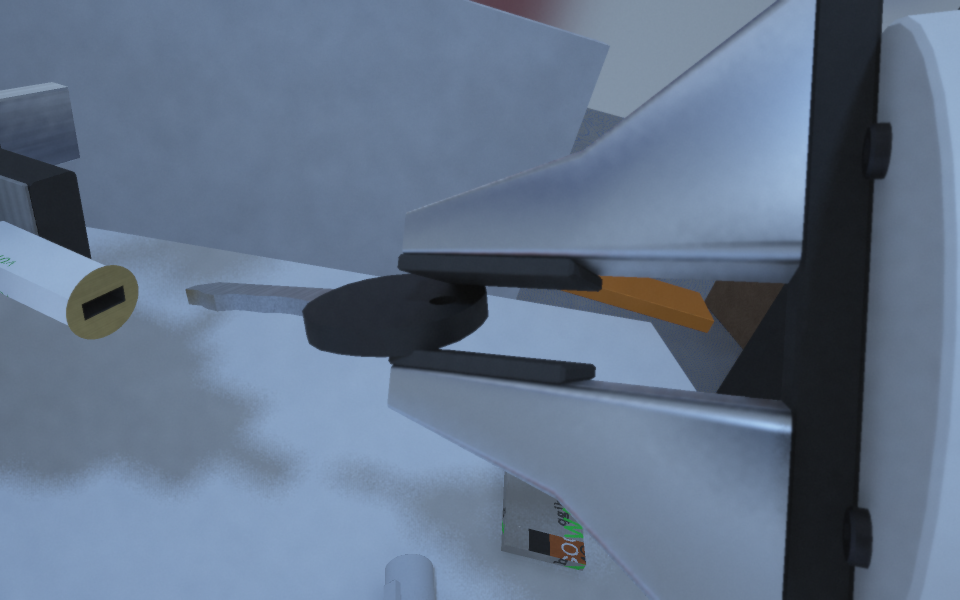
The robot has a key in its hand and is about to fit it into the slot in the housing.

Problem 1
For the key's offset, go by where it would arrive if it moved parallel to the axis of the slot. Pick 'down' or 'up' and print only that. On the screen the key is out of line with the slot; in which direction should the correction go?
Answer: down

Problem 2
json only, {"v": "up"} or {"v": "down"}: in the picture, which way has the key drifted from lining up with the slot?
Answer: {"v": "up"}

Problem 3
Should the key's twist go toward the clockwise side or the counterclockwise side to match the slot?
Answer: counterclockwise

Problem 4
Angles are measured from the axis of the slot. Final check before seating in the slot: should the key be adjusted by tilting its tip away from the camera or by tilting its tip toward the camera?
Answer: It should be adjusted by tilting its tip 14.0° toward the camera.

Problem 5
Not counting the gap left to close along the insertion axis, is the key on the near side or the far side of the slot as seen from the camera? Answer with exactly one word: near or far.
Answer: far

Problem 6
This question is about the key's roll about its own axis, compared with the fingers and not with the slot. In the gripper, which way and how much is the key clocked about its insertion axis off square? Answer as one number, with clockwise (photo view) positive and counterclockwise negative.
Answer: -23.3°

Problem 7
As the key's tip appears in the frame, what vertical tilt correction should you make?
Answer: Tip tilted up

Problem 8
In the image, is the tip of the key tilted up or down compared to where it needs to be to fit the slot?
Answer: down
